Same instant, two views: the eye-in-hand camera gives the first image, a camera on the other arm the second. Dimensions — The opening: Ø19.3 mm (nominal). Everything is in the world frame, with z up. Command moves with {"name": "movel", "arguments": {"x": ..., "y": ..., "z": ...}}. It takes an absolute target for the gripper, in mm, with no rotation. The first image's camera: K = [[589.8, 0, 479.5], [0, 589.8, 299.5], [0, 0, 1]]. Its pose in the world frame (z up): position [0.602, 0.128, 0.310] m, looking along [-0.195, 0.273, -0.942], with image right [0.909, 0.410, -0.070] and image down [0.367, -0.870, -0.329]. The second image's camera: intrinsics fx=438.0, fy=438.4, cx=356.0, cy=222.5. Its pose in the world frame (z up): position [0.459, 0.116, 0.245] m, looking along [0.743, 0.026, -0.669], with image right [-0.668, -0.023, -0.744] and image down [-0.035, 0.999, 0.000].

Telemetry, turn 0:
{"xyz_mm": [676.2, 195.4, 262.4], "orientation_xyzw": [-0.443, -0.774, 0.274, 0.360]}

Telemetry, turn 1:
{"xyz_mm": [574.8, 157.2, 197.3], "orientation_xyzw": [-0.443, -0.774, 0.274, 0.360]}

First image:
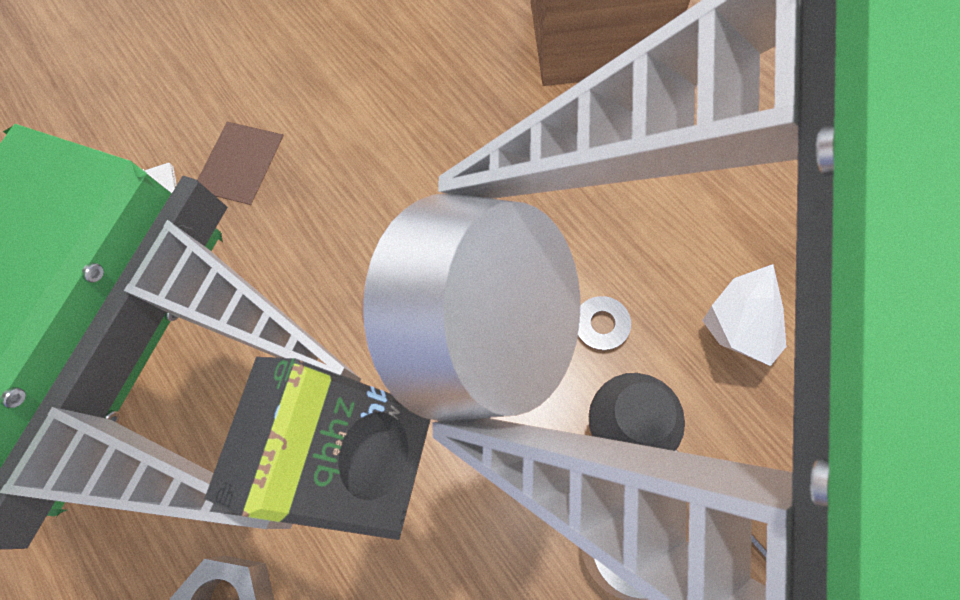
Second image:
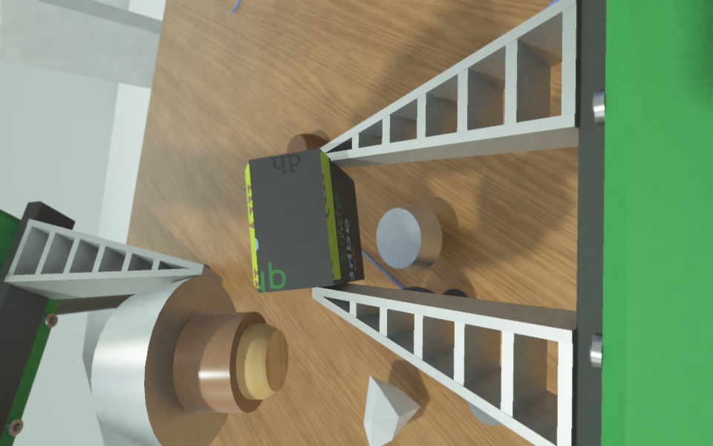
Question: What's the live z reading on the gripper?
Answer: 197.3 mm
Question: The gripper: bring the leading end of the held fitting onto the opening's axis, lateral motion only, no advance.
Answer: {"name": "movel", "arguments": {"x": 586.4, "y": 126.2, "z": 190.2}}
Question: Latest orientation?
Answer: [-0.443, -0.774, 0.274, 0.360]
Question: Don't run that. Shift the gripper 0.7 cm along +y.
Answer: {"name": "movel", "arguments": {"x": 574.8, "y": 164.2, "z": 197.3}}
